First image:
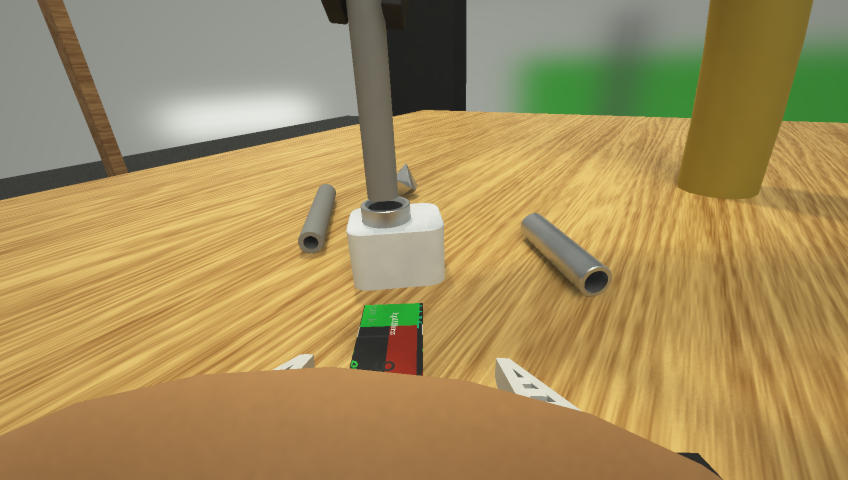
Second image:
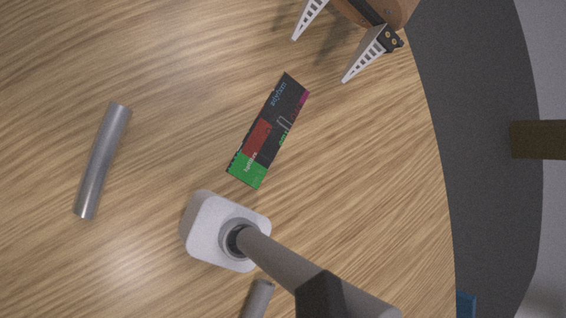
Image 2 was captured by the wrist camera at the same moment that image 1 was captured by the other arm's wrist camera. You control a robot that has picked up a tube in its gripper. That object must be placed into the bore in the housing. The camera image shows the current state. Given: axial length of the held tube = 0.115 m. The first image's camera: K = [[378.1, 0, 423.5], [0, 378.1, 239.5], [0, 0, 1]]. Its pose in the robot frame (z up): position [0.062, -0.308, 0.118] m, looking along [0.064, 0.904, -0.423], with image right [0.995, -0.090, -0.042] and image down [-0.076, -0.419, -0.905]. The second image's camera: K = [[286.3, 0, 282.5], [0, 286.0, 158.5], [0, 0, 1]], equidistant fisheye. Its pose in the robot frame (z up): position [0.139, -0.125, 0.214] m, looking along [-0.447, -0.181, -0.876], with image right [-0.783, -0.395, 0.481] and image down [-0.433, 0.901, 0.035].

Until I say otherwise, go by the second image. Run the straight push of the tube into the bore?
Not yet. Move the tube 2.1 mm to the left and 2.3 mm toward the bottom of the picture. Then push it straight in.
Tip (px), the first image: (383, 196)
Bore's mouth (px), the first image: (385, 203)
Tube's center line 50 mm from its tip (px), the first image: (374, 103)
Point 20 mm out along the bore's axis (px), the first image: (382, 169)
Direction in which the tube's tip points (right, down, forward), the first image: [0.04, 0.91, 0.42]
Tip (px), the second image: (248, 240)
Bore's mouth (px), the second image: (242, 241)
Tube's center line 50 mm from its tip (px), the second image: (287, 268)
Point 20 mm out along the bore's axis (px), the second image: (255, 251)
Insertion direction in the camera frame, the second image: [-0.48, -0.03, 0.88]
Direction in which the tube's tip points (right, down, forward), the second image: [-0.48, -0.03, 0.88]
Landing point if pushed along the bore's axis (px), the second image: (245, 237)
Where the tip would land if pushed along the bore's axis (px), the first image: (383, 205)

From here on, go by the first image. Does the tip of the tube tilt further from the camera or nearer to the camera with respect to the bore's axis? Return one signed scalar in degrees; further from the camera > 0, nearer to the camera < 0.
0
